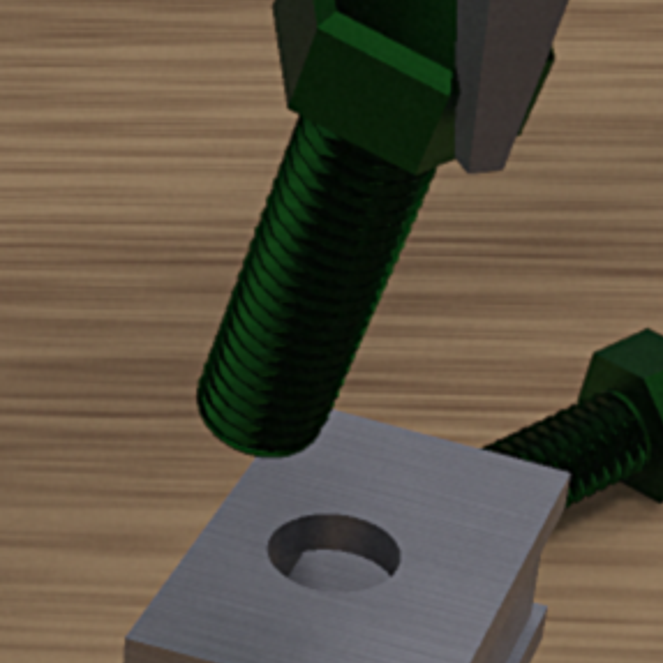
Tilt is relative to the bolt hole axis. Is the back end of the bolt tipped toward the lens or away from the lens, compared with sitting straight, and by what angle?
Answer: Toward the lens, 17°
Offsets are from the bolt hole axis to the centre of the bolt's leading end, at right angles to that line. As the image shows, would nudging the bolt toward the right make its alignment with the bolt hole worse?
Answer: No
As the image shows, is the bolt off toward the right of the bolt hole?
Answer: No
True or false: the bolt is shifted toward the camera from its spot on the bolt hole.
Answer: True
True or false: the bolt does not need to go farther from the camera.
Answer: False
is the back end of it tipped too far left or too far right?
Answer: right
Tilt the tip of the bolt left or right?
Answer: Right
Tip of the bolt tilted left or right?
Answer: Left
